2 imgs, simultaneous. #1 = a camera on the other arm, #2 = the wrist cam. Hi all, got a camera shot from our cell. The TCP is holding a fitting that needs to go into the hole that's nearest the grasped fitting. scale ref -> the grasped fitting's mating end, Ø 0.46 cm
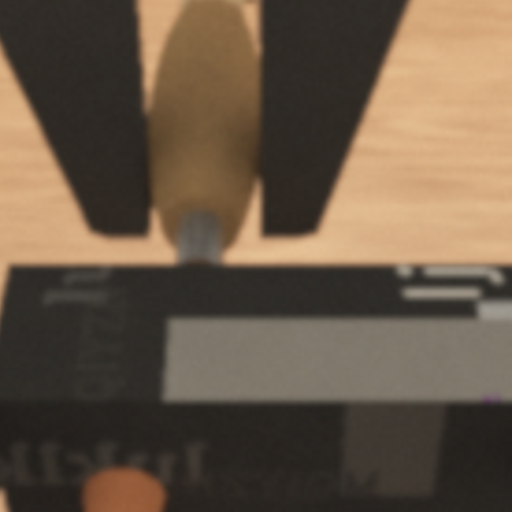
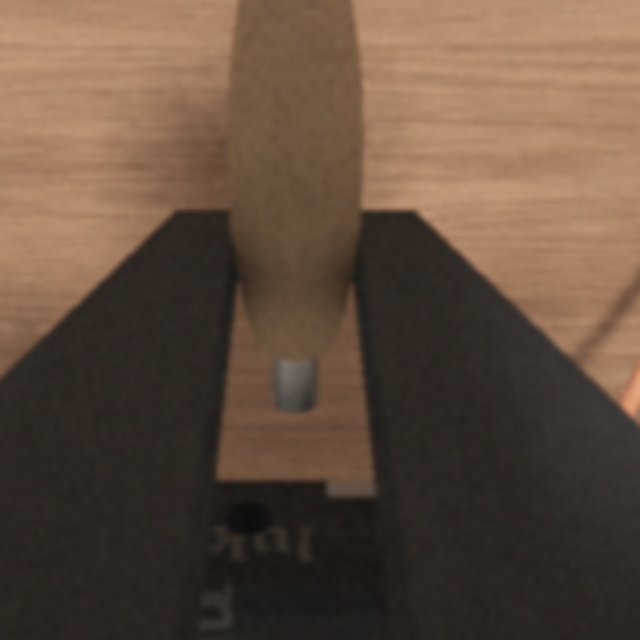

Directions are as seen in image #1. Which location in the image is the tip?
(198, 275)

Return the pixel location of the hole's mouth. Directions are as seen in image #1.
(138, 343)

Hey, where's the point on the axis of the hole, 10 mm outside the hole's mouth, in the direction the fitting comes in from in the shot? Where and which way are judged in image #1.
(145, 263)

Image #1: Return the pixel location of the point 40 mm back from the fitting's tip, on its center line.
(210, 37)

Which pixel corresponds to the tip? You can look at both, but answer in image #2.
(295, 400)

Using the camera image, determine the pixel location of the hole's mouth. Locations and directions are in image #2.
(249, 518)

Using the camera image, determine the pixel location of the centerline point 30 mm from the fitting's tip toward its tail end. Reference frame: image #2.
(295, 106)

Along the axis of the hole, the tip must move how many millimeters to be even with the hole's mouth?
12 mm

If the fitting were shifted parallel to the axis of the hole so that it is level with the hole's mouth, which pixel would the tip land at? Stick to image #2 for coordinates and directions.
(295, 499)

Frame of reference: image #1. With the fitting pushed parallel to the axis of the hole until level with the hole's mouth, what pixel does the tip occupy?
(193, 368)

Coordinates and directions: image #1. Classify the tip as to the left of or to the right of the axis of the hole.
right

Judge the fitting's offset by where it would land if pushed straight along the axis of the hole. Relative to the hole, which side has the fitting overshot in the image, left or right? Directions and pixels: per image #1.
Right

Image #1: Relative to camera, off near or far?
Far

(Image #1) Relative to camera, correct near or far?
Near

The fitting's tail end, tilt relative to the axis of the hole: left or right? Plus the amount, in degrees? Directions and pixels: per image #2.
0.0 degrees

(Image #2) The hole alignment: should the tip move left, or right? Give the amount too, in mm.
left, 5 mm

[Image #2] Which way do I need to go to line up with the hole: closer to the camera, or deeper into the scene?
Closer to the camera.
